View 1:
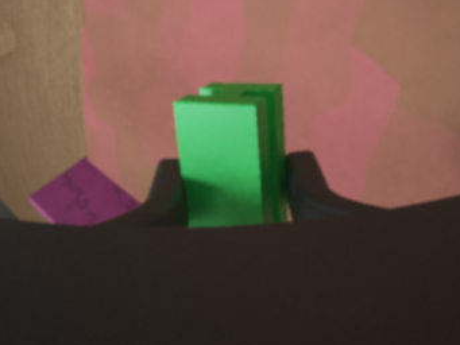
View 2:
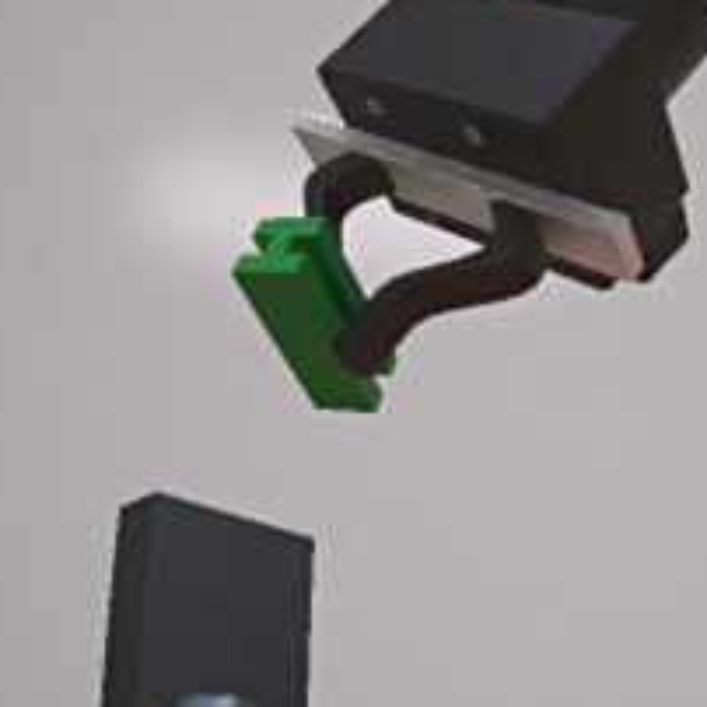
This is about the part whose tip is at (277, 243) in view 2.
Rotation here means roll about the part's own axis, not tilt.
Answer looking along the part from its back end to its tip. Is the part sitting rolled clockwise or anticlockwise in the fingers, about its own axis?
clockwise
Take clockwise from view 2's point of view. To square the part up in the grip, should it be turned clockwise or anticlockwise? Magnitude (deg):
clockwise, 24 degrees
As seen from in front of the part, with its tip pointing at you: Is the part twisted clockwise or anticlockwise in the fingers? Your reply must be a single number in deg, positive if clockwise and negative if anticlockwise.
-24
